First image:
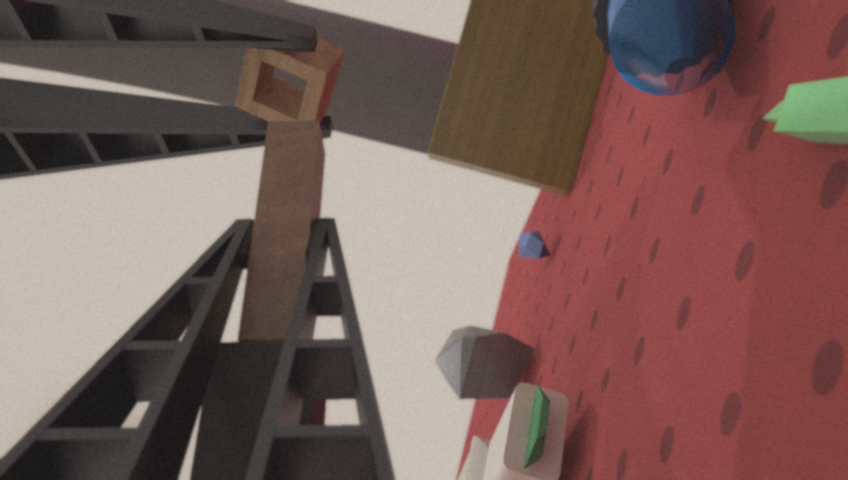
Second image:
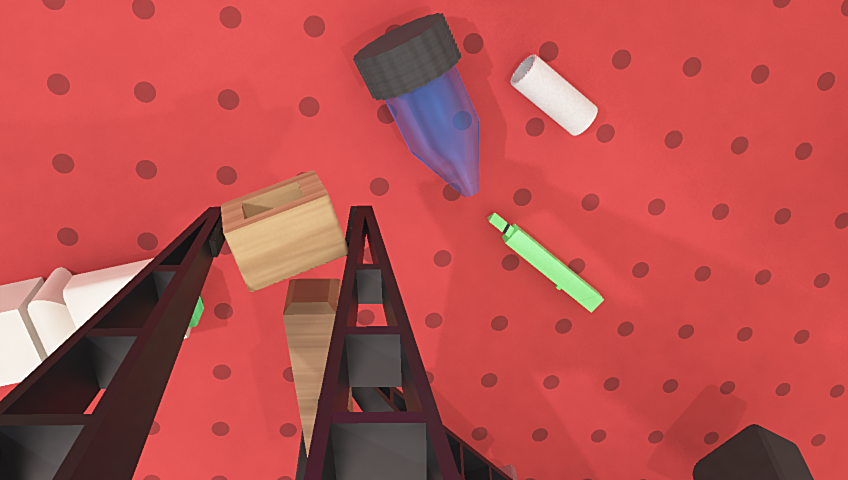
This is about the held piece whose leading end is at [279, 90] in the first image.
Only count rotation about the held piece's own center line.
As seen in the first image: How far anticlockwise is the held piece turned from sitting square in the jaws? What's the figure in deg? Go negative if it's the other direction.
-16

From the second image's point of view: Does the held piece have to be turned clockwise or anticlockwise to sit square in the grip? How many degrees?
16° clockwise

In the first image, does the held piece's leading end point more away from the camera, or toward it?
toward

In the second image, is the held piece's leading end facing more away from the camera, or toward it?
away

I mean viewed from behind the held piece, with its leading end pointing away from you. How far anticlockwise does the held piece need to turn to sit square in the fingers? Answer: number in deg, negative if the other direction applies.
-16
